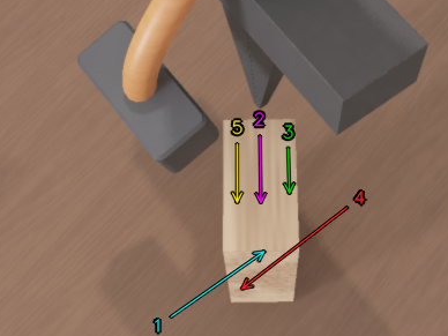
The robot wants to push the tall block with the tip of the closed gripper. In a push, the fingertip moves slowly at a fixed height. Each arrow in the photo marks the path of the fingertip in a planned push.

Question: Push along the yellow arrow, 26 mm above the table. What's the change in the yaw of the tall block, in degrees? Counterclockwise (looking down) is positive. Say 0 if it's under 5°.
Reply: 15
